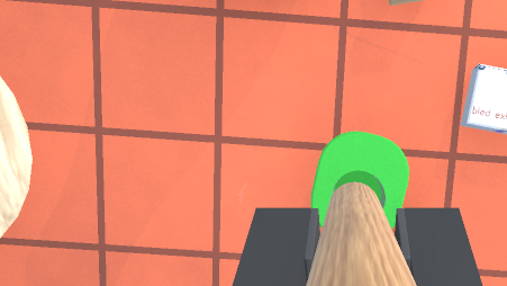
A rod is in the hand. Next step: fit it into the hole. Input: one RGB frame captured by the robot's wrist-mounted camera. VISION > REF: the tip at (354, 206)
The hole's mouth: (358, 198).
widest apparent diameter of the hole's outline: 54 px
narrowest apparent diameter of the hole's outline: 54 px
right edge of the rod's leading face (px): (376, 206)

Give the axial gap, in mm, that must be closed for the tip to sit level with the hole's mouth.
Unclear from nearly end-on: probably 0 to 15 mm. A look from the side would settle it.
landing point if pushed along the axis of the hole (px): (354, 204)
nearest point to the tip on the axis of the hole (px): (358, 200)
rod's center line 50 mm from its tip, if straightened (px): (354, 232)

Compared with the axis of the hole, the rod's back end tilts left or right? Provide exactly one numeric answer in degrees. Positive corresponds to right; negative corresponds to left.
+1

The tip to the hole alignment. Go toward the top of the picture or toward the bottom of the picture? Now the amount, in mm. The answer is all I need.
up, 1.8 mm

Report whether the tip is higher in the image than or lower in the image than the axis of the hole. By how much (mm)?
lower, 1.8 mm

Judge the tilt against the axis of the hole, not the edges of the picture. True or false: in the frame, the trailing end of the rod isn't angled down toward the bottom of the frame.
False

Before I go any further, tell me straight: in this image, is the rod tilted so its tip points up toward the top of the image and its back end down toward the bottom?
Yes
